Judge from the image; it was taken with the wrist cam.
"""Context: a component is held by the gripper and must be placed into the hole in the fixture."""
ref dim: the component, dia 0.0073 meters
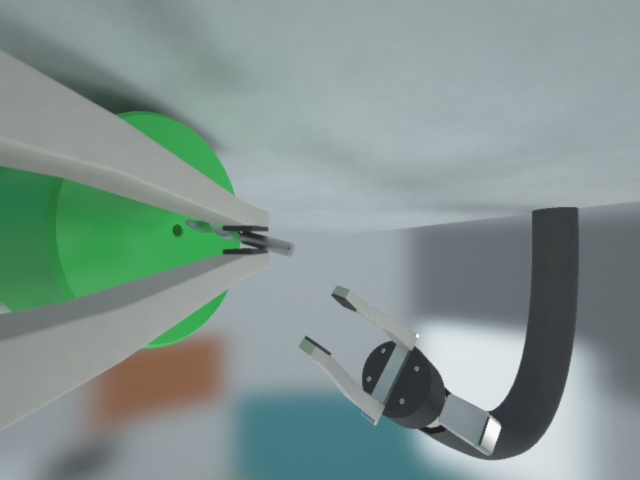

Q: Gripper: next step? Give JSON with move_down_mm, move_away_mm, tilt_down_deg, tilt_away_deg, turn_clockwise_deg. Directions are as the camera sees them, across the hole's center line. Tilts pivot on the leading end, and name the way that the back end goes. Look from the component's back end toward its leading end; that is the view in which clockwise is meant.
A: {"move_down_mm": 4.4, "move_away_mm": 3.0, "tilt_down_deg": -14, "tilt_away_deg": 2, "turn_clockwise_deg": 0}
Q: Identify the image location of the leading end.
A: (189,222)
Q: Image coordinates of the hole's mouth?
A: (178,230)
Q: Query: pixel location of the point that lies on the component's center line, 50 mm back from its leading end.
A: (266,243)
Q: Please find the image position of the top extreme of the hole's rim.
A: (178,223)
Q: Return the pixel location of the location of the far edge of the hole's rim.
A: (183,230)
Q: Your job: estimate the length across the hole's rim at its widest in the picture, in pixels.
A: 13 px
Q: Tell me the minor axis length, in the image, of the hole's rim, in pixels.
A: 10 px
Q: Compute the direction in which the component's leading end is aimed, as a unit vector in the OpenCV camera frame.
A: [-0.94, -0.23, 0.26]
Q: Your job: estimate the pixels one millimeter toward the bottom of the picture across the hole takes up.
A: 1.7
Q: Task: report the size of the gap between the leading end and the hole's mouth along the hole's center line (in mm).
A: 10 mm
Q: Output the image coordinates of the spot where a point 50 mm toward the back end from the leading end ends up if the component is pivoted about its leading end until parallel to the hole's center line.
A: (269,220)
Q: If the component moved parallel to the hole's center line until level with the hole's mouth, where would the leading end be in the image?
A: (174,222)
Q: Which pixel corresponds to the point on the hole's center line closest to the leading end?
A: (193,230)
